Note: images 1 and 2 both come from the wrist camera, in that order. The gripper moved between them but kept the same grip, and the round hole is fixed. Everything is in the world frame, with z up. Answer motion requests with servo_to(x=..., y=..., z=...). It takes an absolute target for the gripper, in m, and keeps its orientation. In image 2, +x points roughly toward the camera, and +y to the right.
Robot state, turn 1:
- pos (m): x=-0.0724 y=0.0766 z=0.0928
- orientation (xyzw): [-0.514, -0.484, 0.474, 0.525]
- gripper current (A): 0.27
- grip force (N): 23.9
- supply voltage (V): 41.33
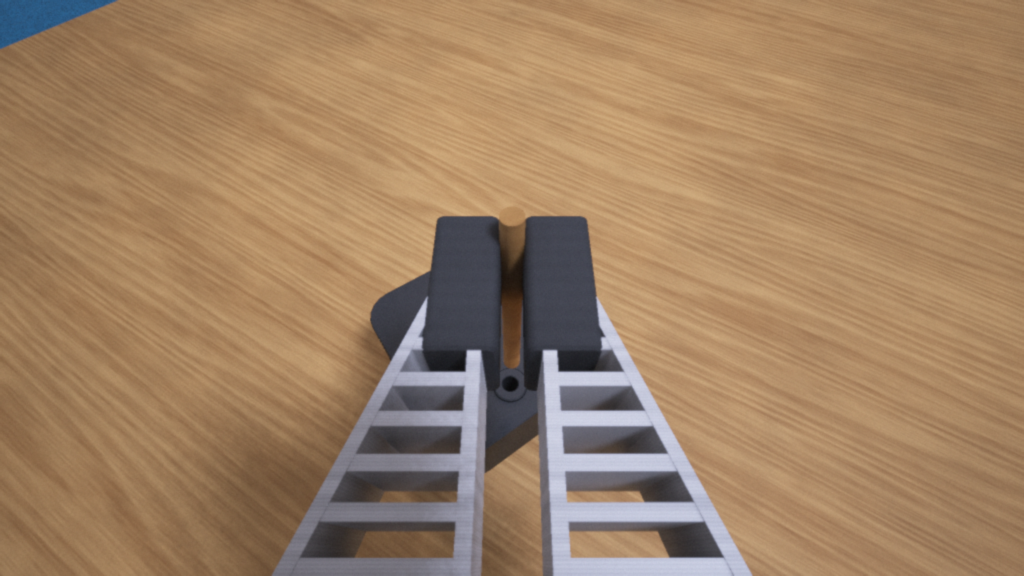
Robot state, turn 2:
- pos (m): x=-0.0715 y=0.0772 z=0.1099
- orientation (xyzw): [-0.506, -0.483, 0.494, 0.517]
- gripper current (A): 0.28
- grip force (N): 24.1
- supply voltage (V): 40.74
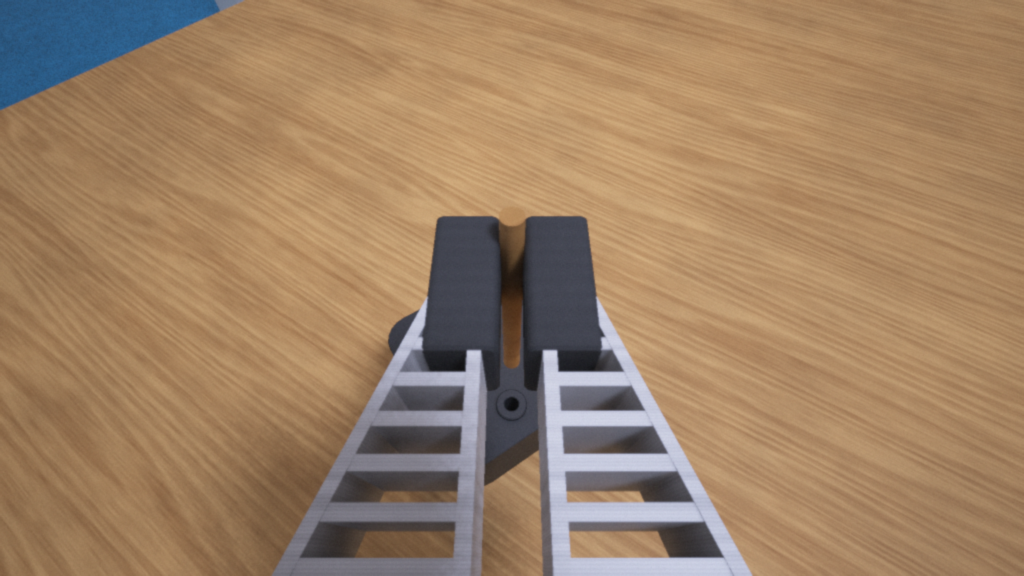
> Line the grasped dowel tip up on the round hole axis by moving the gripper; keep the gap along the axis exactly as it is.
servo_to(x=-0.0715, y=0.0771, z=0.1099)

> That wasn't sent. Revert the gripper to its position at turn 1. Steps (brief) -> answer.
Now at x=-0.0715 y=0.0772 z=0.1099
Move by x=-0.0009 y=-0.0006 z=-0.0171
x: -0.0715 - 0.0009 = -0.0724
y: 0.0772 - 0.0006 = 0.0766
z: 0.1099 - 0.0171 = 0.0928
=> servo_to(x=-0.0724, y=0.0766, z=0.0928)
